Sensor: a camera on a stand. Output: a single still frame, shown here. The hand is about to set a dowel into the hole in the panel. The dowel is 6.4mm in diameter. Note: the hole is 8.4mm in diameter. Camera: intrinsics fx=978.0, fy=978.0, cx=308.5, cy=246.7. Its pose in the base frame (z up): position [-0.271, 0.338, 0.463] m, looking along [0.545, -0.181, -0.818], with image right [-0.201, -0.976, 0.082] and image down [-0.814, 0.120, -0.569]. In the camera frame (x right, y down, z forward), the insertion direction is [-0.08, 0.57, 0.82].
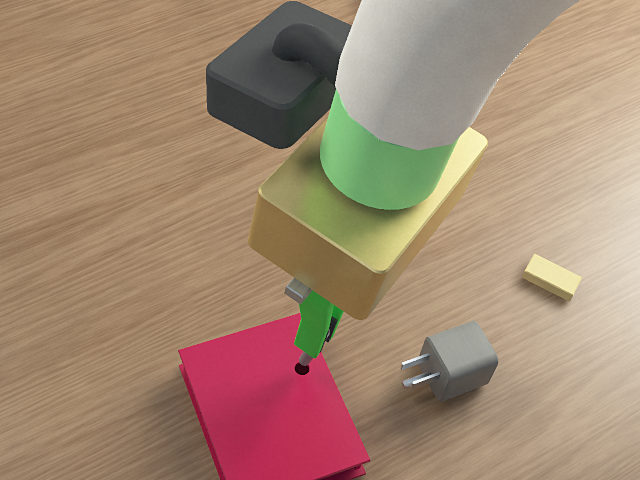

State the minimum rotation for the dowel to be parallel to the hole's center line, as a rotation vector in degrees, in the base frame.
[-9, 7, 0]
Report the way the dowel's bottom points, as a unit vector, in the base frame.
[0.12, 0.16, -0.98]
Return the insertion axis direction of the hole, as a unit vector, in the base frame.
[0.00, 0.00, -1.00]
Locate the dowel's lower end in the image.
[304, 360]
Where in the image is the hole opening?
[302, 368]
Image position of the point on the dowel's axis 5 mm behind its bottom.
[306, 356]
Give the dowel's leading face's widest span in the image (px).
12
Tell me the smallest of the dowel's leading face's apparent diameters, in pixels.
10
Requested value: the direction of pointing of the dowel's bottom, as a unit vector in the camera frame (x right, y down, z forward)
[-0.26, 0.48, 0.84]
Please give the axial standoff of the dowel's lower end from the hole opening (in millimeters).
9.3
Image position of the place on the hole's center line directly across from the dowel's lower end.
[303, 360]
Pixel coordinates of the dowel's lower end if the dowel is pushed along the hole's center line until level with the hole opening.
[303, 368]
